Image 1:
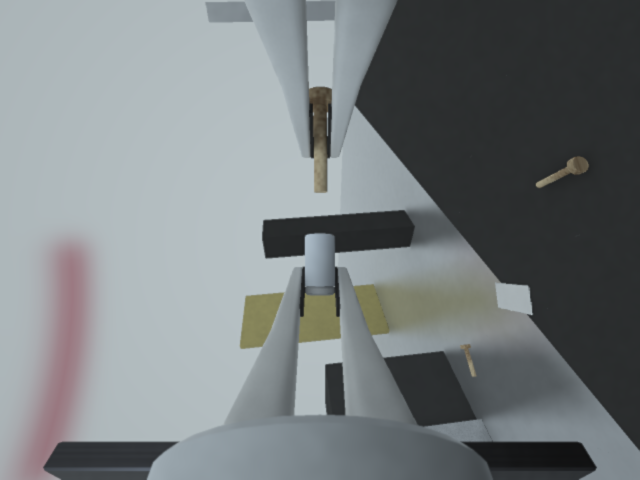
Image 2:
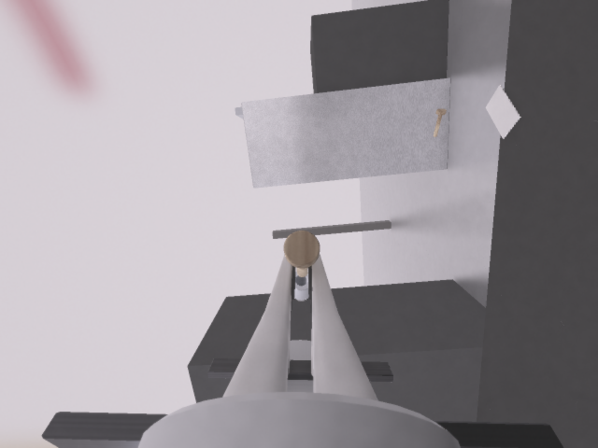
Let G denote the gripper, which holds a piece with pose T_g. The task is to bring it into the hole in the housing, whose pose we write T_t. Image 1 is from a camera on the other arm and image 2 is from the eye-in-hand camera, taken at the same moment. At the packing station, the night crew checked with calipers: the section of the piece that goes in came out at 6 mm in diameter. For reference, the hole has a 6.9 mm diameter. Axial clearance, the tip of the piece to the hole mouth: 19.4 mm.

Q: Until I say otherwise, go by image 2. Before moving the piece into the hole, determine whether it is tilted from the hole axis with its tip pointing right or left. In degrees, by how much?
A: right, 1°
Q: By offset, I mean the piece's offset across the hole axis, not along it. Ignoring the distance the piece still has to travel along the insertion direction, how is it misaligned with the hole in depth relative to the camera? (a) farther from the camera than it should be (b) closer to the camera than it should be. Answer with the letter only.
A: b
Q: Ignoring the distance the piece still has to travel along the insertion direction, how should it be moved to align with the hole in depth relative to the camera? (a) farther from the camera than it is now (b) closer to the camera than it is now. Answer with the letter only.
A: a
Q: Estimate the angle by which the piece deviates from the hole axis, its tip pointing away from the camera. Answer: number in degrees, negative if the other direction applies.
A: +8
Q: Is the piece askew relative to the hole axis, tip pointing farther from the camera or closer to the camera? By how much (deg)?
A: farther, 8°
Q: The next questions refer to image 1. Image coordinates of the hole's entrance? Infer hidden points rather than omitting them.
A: (320,235)
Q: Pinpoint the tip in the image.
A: (320,192)
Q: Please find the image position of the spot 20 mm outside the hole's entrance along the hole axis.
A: (320,192)
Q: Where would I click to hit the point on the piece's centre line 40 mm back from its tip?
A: (320,102)
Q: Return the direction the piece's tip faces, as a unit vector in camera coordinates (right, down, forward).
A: [0.01, 1.00, 0.01]
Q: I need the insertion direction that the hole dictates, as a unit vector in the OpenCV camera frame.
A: [0.00, 0.99, -0.12]
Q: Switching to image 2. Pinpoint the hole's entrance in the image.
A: (301,280)
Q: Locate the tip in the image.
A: (302,271)
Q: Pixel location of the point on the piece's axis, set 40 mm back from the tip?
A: (301,249)
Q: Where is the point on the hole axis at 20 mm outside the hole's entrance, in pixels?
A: (301,268)
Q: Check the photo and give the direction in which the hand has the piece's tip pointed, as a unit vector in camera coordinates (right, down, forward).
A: [0.02, 0.39, 0.92]
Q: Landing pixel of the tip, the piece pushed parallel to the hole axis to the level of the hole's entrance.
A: (302,282)
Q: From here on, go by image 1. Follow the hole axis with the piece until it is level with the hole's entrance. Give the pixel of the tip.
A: (320,235)
